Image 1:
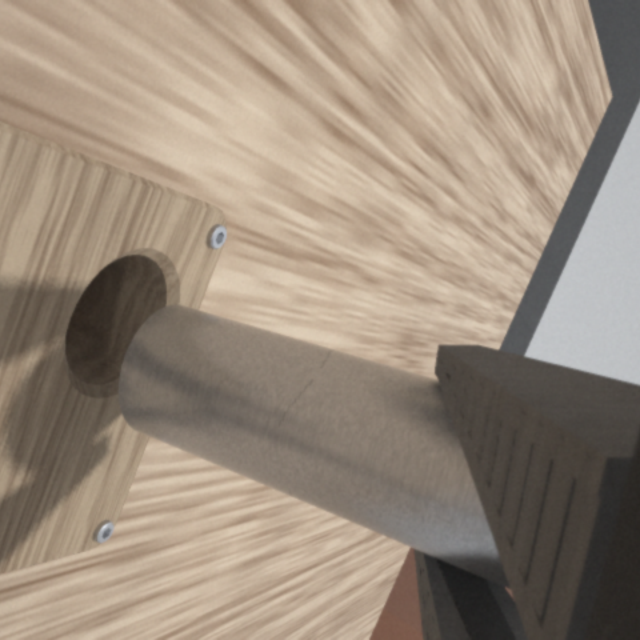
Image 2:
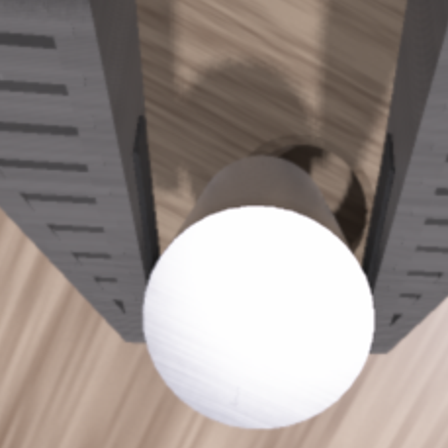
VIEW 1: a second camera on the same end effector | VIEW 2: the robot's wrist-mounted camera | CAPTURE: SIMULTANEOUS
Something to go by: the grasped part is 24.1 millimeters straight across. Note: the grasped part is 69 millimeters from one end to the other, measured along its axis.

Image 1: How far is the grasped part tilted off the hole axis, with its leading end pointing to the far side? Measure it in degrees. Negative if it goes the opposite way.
2.8
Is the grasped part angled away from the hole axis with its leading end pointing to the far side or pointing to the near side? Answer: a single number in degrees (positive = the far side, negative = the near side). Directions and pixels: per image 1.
2.8
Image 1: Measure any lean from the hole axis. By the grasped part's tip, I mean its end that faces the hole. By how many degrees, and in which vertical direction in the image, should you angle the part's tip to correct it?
7.9° up
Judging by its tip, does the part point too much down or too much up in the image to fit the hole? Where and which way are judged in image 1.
down
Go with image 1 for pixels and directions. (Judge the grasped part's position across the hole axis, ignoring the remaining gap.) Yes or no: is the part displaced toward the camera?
No
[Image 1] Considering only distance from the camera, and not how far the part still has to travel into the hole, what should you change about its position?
Move it closer to the camera
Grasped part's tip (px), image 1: [164, 369]
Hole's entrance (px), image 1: [126, 324]
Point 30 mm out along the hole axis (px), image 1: [257, 395]
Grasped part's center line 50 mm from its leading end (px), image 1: [429, 463]
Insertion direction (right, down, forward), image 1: [-0.77, -0.38, 0.51]
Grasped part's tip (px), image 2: [263, 224]
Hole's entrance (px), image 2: [300, 214]
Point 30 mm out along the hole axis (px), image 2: [281, 230]
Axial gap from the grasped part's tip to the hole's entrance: 8.8 mm
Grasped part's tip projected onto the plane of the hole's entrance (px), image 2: [270, 219]
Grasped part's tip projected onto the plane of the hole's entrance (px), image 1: [129, 350]
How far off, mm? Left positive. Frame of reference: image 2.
5.9 mm
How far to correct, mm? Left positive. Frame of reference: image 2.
-5.9 mm
